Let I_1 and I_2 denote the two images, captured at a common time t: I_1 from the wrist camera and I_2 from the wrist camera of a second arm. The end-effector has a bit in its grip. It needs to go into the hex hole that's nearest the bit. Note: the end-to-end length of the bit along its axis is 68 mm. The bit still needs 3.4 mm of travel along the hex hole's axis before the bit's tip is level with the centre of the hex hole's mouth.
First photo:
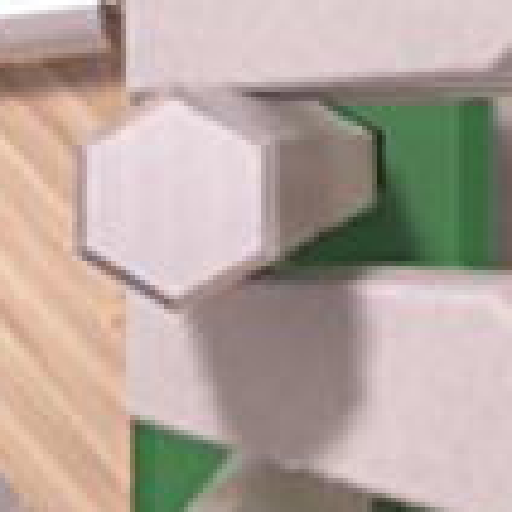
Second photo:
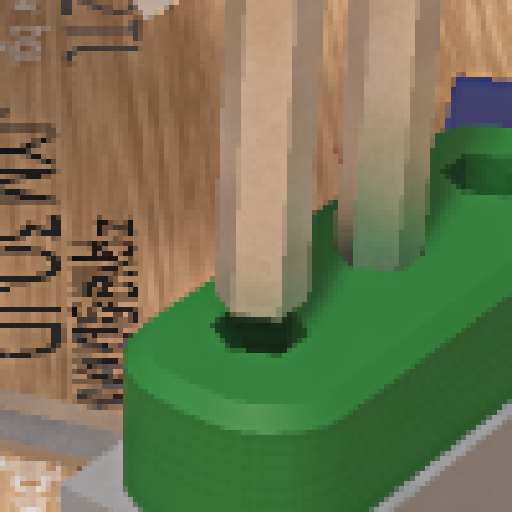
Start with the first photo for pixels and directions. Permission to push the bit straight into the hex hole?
Yes. It's lined up and straight, so slide it straight in.
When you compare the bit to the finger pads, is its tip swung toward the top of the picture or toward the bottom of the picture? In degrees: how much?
1° up
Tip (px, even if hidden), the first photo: [315, 166]
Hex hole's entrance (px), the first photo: [319, 167]
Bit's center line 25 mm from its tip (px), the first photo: [280, 174]
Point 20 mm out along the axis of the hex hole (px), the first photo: [293, 174]
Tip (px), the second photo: [261, 299]
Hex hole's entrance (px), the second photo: [260, 329]
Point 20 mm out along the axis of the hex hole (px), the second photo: [269, 147]
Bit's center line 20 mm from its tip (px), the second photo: [269, 115]
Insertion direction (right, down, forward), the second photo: [-0.02, 0.87, 0.50]
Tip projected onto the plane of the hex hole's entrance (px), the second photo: [259, 329]
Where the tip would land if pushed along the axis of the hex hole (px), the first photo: [319, 165]
